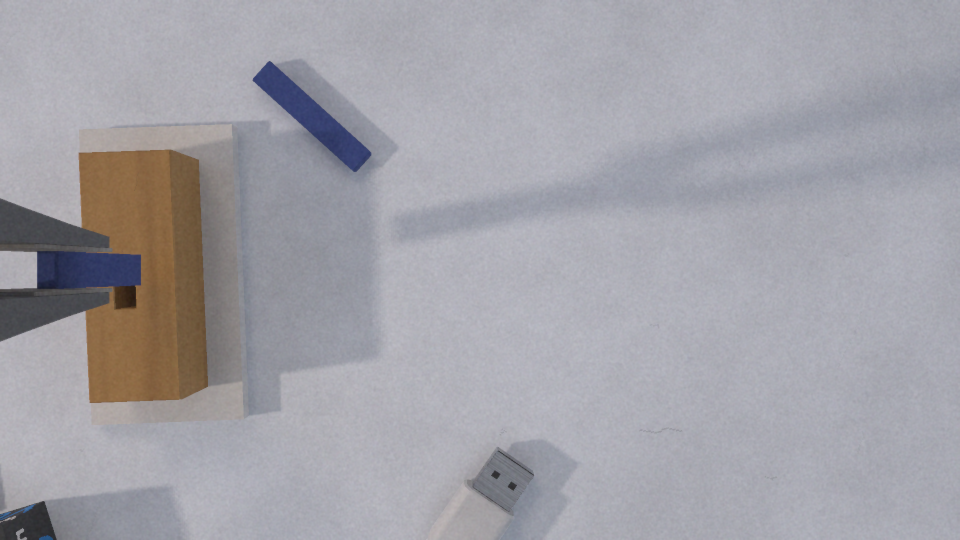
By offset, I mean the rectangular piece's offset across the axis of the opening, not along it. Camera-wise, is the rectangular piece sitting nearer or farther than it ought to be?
nearer
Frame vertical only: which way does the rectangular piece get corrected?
Toward the bottom
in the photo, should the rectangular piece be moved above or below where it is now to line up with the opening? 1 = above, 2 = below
2
